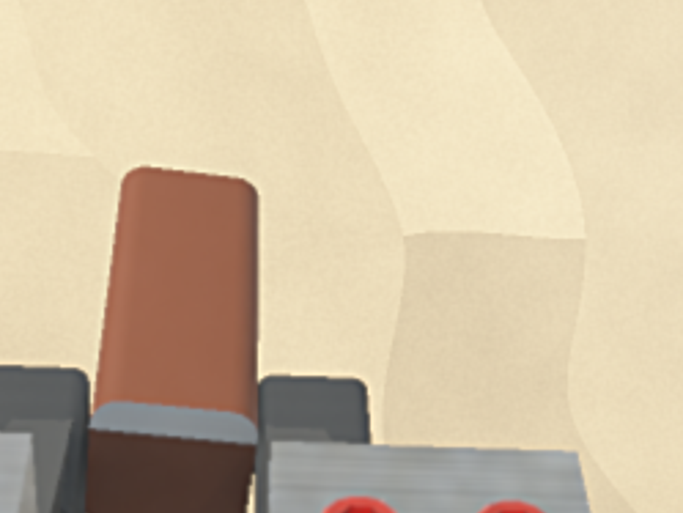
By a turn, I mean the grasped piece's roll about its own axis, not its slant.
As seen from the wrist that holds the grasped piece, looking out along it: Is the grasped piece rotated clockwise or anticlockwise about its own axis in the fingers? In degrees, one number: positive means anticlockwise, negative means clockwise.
-5
